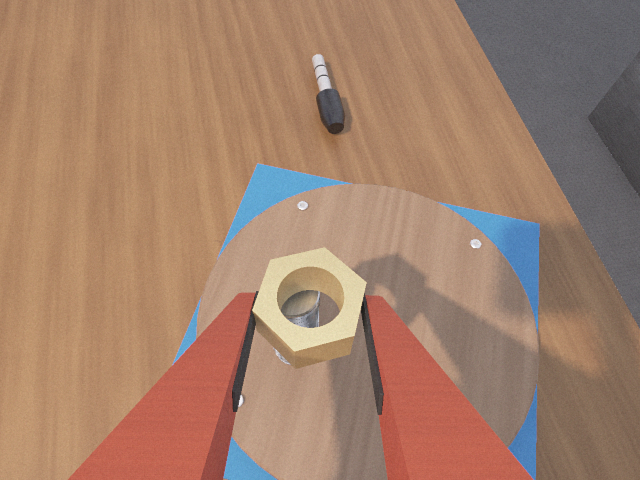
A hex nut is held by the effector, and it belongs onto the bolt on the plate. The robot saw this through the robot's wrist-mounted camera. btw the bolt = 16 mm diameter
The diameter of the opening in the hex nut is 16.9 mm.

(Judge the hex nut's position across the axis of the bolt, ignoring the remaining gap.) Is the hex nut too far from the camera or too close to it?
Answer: Too close to the camera, by 9.0 mm.

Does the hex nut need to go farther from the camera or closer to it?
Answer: Farther from the camera, by 9.0 mm.

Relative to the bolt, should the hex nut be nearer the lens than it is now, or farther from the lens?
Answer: Farther

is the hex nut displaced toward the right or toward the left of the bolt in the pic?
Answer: toward the right

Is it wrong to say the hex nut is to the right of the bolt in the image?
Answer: No

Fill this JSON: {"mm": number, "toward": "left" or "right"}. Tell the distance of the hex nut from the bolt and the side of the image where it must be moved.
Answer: {"mm": 4.7, "toward": "left"}
